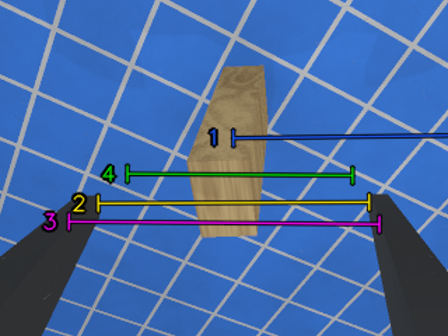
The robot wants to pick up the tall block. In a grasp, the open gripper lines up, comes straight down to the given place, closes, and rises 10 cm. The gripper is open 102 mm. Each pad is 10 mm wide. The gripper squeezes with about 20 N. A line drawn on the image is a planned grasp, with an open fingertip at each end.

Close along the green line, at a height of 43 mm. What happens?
It's held firmly, and lifts cleanly.
